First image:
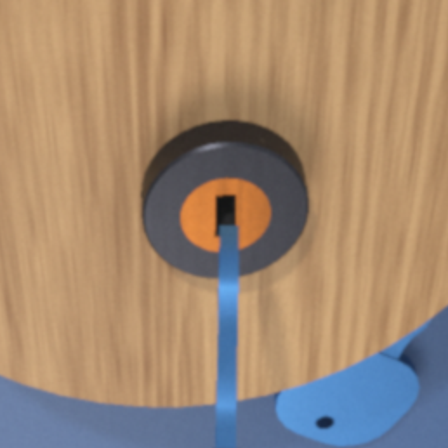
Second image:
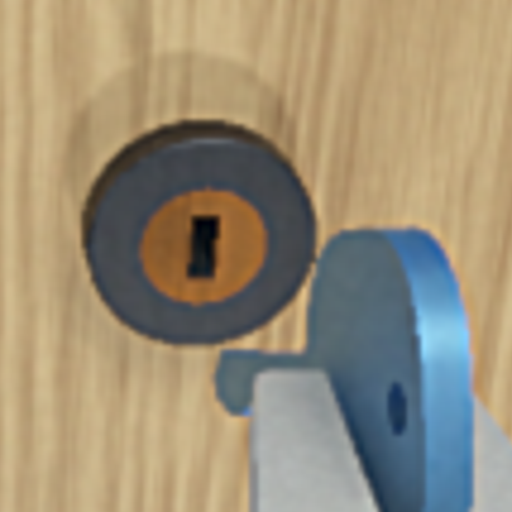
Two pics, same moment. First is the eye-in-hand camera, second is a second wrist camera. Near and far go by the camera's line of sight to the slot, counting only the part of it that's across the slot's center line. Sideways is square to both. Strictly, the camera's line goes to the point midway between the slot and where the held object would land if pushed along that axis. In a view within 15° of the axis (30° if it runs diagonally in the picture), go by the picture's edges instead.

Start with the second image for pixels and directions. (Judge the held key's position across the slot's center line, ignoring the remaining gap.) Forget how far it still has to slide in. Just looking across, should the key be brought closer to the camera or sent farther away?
closer

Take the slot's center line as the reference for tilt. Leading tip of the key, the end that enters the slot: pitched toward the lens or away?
Away

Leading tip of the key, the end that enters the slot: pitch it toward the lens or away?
Toward the lens

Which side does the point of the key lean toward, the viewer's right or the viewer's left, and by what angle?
The viewer's left, 14°

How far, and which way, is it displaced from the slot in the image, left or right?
3 mm left
